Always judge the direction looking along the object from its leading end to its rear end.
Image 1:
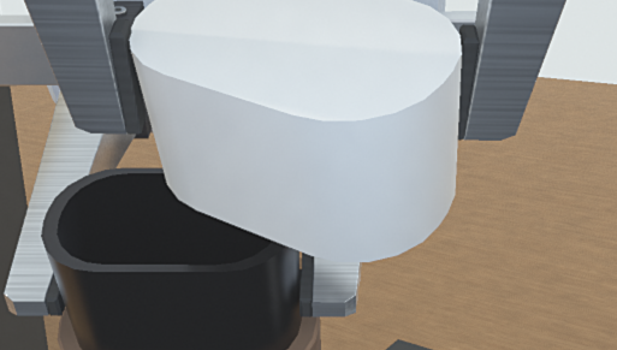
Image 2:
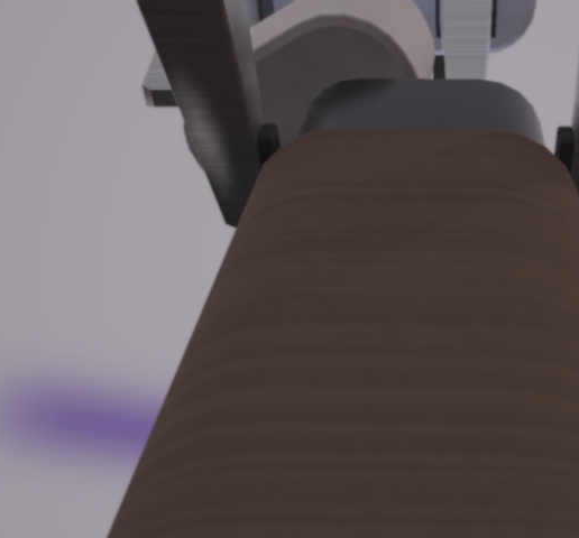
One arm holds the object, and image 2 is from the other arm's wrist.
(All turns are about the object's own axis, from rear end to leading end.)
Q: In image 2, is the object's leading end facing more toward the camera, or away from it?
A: Toward
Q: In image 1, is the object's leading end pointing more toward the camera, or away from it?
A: Away
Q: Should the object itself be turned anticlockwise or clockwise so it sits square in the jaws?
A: Clockwise
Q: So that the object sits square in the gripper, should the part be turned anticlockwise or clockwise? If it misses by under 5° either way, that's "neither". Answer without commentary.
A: Clockwise
